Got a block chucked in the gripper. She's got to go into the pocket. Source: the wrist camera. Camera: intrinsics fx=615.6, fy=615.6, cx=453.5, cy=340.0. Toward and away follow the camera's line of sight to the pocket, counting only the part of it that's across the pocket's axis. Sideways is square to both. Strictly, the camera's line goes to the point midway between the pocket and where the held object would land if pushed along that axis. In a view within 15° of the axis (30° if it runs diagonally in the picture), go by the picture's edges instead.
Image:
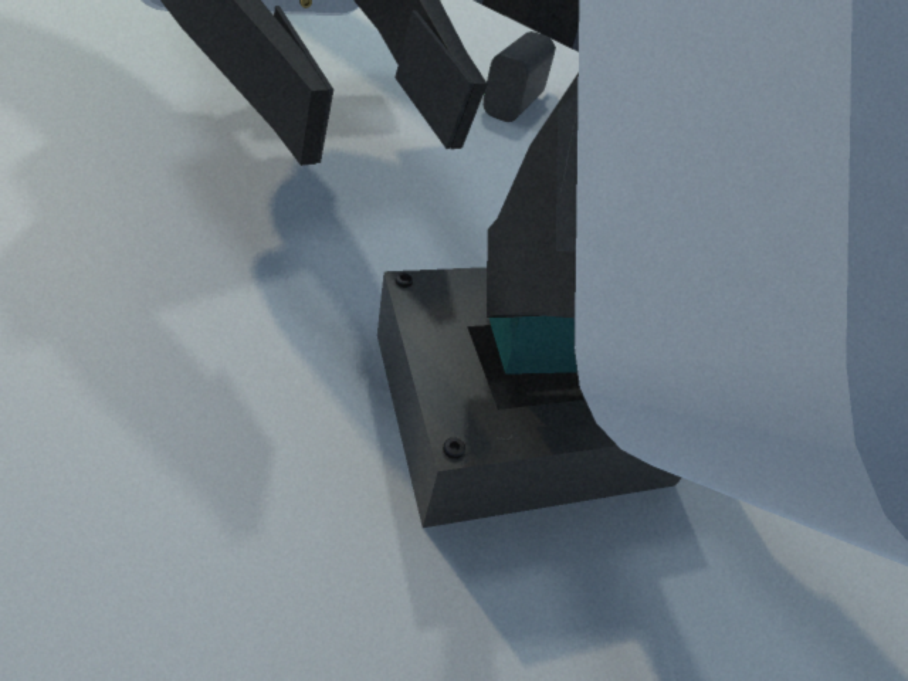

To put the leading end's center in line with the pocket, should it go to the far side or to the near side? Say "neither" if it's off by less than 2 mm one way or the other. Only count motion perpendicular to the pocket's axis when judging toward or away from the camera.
near side

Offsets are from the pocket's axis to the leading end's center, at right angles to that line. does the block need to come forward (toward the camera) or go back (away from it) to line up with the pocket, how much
forward, 5 mm

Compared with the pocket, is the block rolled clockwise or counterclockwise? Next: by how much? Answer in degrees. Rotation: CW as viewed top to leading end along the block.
7° clockwise

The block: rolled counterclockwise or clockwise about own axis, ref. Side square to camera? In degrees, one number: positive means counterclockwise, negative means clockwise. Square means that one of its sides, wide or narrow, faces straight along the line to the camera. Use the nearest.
27

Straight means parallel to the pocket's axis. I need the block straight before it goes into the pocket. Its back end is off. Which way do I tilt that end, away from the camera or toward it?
Toward the camera.

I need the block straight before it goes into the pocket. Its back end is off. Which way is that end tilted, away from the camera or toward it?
Away from the camera.

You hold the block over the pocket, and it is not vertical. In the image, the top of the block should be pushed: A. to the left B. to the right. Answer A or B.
B

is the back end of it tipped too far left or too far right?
left

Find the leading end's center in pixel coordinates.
[557, 342]

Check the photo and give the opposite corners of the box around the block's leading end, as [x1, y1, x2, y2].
[487, 314, 632, 374]

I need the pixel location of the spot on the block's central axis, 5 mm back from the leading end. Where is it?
[561, 329]

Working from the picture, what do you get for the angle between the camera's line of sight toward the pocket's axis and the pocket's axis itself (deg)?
46

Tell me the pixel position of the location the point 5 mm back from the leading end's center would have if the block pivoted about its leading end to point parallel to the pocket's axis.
[562, 330]

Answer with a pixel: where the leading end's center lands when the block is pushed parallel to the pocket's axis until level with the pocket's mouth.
[554, 348]
